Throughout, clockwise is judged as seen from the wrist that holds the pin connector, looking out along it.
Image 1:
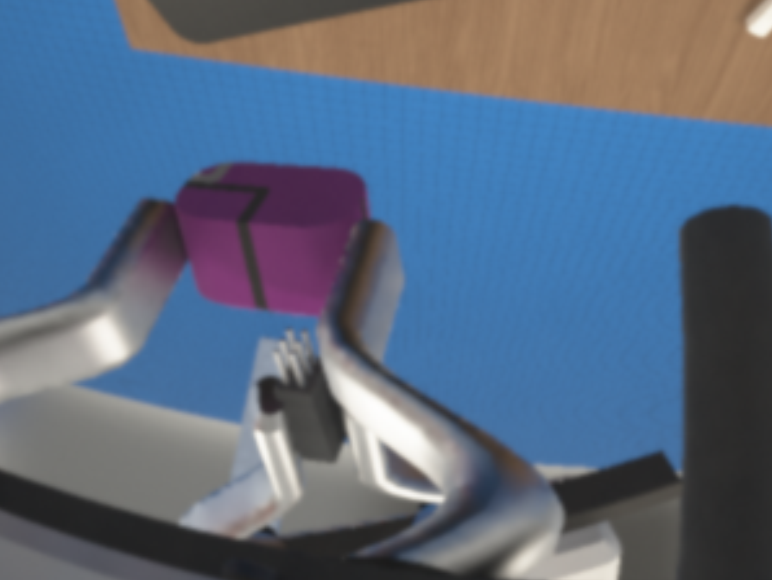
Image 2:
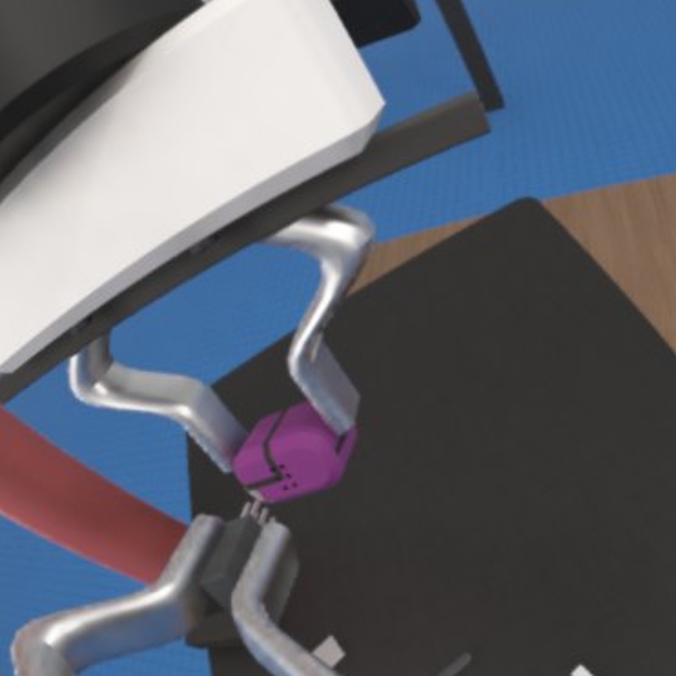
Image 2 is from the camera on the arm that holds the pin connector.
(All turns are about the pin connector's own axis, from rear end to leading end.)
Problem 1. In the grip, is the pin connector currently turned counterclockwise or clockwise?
counterclockwise
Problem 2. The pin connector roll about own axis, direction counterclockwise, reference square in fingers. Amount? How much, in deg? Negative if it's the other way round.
+26
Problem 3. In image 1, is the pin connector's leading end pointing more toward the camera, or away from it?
toward
